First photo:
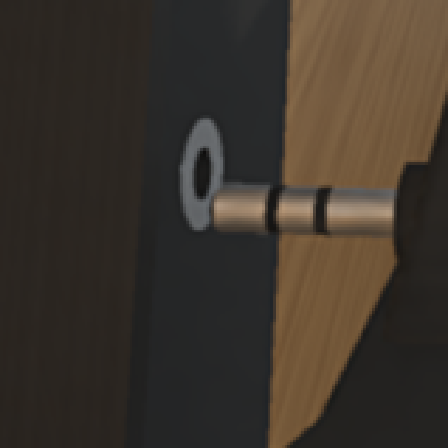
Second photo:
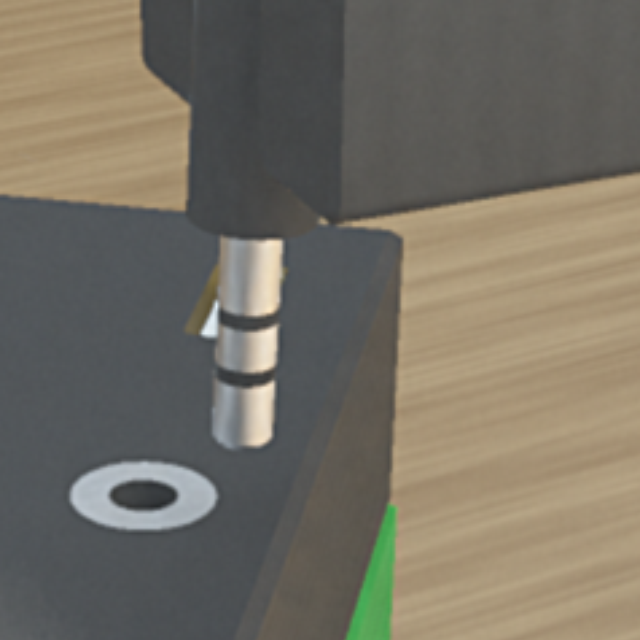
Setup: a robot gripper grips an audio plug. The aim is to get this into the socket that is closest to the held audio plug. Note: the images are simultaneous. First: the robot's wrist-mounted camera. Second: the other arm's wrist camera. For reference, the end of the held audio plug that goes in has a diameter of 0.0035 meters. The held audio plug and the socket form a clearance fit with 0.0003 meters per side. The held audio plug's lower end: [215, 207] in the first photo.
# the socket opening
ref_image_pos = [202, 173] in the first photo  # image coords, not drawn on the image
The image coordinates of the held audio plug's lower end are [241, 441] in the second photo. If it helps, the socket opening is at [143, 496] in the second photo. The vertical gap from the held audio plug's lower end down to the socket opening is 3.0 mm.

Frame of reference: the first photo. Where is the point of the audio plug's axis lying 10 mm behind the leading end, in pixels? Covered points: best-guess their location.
[351, 212]

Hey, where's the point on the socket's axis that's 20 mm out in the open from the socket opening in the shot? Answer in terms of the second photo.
[144, 173]

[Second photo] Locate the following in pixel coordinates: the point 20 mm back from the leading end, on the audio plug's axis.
[257, 113]

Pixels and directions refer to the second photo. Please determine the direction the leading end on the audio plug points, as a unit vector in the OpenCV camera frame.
[-0.05, 0.88, 0.48]

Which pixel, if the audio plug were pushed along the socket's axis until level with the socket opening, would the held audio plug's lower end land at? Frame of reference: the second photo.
[240, 487]

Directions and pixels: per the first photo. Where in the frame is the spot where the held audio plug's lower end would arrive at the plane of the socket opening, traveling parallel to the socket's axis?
[174, 206]

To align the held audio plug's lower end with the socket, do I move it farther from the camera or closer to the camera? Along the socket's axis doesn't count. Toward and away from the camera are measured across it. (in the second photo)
closer

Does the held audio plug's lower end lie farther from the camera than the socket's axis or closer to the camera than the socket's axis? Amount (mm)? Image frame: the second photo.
farther, 1.3 mm

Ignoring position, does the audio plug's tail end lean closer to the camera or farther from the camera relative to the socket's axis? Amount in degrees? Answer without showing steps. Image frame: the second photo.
farther, 1°

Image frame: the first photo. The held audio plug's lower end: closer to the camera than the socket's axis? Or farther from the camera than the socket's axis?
closer

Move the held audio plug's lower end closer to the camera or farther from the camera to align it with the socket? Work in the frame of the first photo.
farther
